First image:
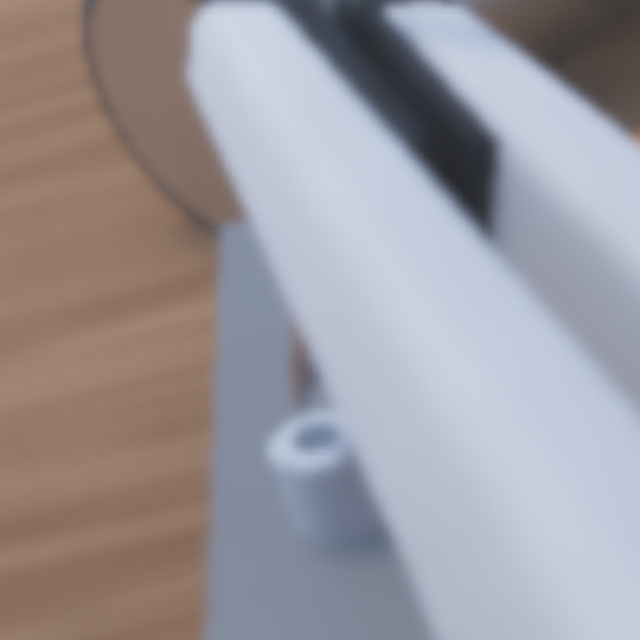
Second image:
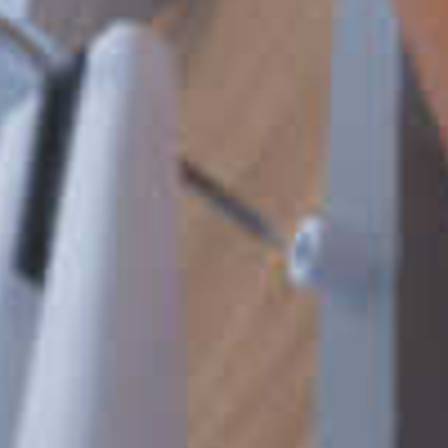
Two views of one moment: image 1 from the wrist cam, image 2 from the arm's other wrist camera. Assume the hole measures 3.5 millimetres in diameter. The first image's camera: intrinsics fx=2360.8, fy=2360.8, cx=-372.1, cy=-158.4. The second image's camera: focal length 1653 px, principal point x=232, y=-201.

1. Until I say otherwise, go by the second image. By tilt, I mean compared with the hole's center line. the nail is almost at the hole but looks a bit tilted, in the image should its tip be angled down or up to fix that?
its tip should be angled up.
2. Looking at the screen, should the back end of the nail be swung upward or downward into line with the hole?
downward
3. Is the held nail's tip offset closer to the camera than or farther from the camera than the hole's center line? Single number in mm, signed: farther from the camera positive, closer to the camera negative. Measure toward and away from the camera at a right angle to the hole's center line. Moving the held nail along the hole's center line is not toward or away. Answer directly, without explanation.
+0.4
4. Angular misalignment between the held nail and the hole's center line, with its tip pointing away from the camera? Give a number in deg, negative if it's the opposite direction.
+14.0
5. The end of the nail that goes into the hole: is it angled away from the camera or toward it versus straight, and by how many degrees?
Away from the camera, 14.0°
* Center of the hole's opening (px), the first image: x=316, y=437
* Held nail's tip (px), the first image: x=301, y=416
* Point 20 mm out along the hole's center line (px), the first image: x=224, y=177
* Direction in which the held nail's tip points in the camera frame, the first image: [-0.01, 0.97, 0.25]
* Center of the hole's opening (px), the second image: x=302, y=249
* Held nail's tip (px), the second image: x=283, y=247
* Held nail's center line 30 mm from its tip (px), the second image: x=49, y=68
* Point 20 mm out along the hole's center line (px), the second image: x=106, y=189
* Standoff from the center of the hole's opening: 1.7 mm
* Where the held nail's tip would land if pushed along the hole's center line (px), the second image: x=300, y=252
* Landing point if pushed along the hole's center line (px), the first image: x=309, y=438
